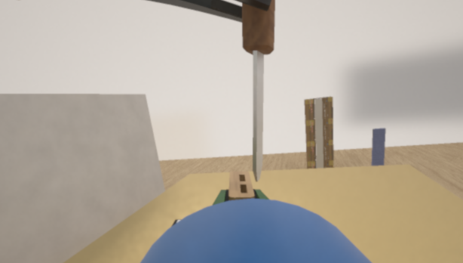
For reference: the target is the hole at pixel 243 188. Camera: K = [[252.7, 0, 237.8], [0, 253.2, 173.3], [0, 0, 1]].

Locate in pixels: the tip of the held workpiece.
(257,180)
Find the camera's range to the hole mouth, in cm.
15.7 cm
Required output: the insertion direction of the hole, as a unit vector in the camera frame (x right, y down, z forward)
[0.01, 0.96, 0.27]
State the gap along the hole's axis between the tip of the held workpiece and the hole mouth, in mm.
5 mm
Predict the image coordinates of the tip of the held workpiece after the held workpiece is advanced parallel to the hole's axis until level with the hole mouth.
(257,188)
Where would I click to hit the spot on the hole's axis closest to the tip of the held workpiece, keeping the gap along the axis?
(243,180)
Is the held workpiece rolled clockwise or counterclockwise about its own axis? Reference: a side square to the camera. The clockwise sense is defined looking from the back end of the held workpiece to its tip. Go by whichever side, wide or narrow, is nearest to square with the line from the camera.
clockwise
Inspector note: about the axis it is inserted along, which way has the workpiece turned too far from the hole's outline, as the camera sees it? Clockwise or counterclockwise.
clockwise
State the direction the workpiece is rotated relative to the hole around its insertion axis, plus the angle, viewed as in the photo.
clockwise, 20°
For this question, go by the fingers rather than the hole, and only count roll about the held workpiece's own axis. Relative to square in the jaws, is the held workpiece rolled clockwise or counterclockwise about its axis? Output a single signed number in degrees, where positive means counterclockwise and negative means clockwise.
-20
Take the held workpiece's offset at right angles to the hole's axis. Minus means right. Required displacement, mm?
9 mm
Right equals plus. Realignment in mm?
-9 mm
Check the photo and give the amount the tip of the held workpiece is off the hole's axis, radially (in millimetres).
9 mm
